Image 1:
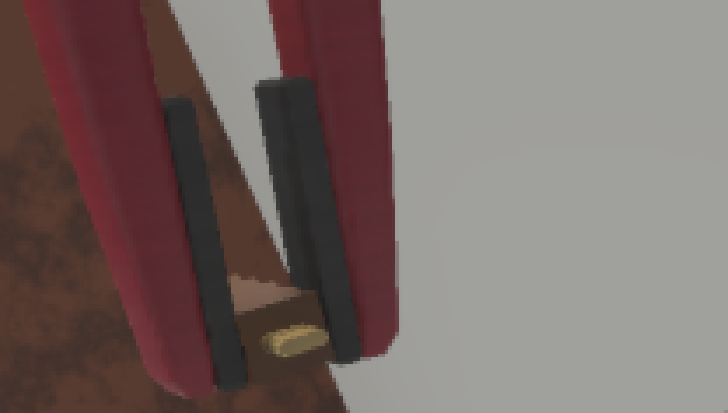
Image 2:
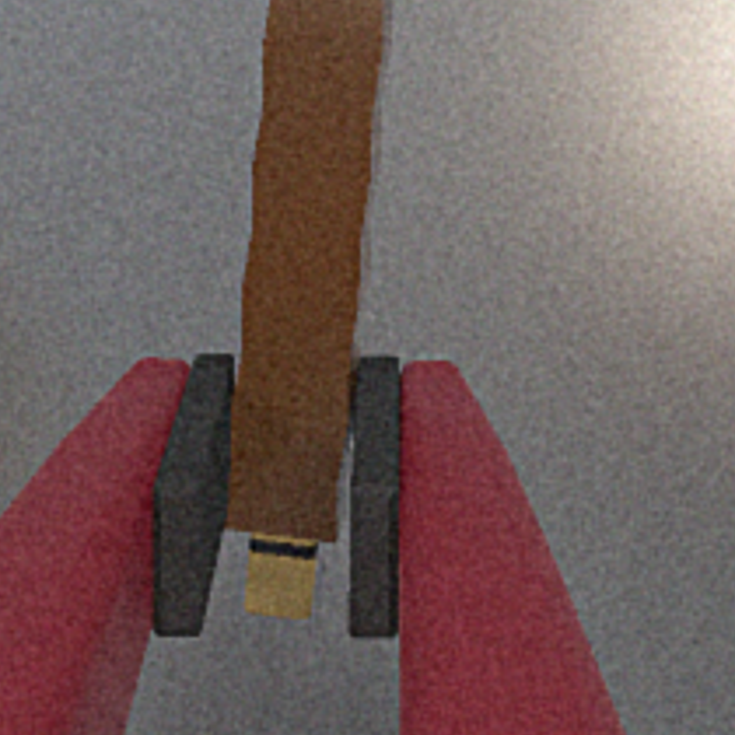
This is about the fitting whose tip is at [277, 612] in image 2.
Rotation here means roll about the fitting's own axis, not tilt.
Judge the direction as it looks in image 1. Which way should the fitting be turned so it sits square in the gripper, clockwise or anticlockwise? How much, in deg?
Clockwise, 5.5°
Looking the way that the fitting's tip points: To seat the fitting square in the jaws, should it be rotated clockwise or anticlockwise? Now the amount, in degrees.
Anticlockwise, 5.5°
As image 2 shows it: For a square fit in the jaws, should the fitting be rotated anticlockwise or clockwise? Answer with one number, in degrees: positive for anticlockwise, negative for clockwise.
5.5
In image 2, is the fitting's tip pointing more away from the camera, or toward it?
Away
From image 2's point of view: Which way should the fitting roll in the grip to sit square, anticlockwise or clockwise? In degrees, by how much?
Anticlockwise, 5.5°
